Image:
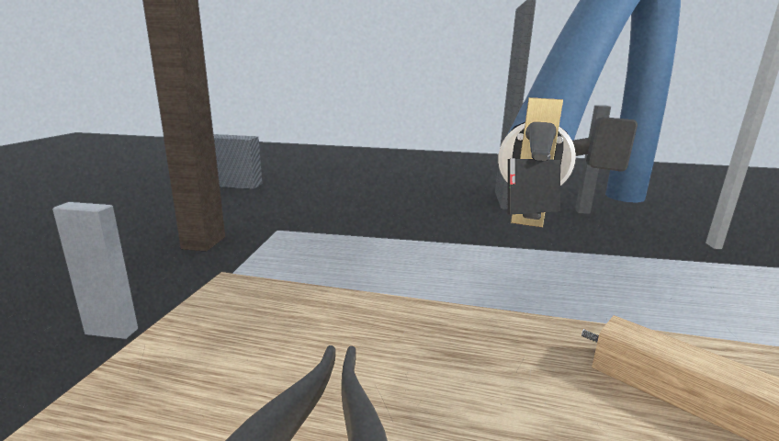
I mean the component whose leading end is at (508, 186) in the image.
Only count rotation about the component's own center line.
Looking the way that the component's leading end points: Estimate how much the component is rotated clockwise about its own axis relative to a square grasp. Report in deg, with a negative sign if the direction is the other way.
11
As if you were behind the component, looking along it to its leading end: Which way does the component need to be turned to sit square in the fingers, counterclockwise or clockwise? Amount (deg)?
Counterclockwise, 11°
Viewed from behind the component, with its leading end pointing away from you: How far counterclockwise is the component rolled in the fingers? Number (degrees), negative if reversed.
-11
